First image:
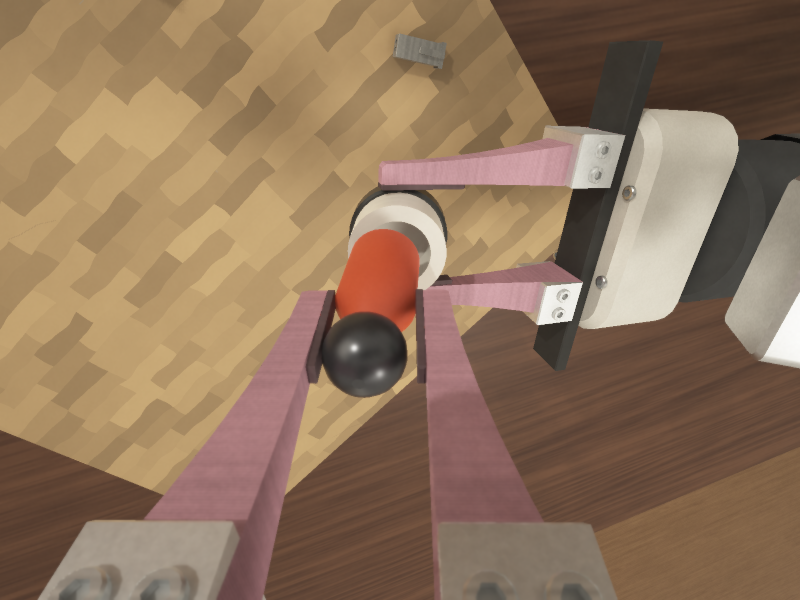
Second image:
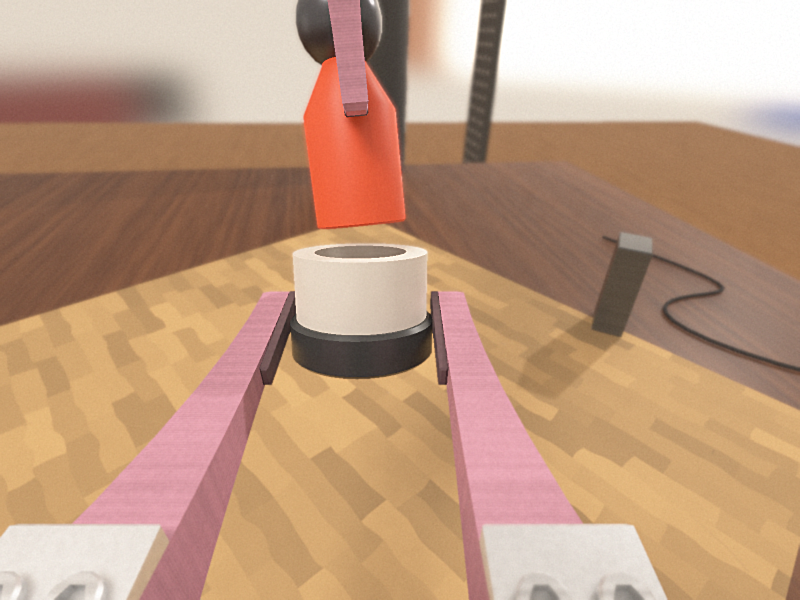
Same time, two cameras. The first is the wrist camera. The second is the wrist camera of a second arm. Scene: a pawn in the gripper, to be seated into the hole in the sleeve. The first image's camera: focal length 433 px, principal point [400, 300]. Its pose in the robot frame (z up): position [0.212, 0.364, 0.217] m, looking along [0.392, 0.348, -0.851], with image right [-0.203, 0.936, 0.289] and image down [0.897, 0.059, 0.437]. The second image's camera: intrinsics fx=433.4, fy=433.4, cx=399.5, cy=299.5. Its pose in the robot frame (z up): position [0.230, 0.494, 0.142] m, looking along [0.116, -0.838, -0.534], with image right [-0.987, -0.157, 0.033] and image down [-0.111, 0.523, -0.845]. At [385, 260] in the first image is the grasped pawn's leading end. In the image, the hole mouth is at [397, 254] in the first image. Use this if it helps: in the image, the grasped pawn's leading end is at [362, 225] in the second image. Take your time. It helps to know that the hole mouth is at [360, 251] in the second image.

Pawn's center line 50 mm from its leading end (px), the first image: [359, 380]
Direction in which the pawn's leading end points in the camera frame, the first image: [0.07, -0.55, 0.83]
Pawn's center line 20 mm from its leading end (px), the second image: [351, 133]
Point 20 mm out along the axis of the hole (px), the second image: [358, 158]
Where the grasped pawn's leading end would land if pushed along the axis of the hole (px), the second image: [362, 249]
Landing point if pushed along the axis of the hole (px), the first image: [386, 252]
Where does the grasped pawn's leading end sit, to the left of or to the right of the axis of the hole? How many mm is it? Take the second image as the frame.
Right, 0.4 mm
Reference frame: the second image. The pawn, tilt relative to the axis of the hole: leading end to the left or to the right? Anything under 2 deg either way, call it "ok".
Right
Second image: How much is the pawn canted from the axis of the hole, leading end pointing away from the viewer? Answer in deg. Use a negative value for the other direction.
-3
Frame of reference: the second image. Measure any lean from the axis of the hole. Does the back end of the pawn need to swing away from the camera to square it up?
No
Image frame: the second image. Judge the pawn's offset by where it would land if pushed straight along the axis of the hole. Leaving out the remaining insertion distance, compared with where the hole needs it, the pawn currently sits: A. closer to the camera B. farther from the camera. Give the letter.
B
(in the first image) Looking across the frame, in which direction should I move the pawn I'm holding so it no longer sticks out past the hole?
To the right.
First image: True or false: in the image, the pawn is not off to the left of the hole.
False
